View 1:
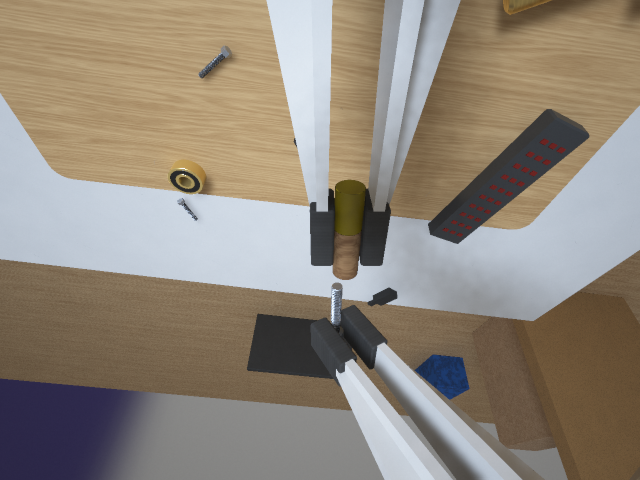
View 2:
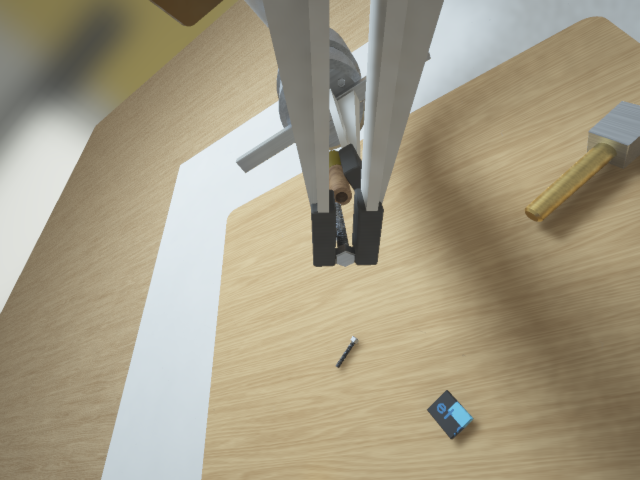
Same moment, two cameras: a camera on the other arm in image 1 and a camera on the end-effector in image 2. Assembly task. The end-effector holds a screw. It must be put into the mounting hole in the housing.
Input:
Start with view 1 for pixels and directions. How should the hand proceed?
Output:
Move the screw 2 mm right and 1 mm away from the camera. Then guide it straight in.
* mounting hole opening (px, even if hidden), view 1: [344, 271]
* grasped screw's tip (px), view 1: [337, 286]
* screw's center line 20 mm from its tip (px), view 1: [335, 322]
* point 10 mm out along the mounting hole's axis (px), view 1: [343, 292]
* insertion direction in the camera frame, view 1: [0.00, -0.79, -0.62]
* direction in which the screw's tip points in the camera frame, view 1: [0.00, -0.79, -0.62]
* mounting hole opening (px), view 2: [341, 197]
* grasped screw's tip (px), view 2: [336, 206]
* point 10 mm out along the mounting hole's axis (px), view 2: [344, 212]
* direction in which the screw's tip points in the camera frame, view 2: [-0.07, -0.66, 0.75]
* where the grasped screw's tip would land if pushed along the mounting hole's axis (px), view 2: [334, 198]
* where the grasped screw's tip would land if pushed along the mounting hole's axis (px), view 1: [337, 274]
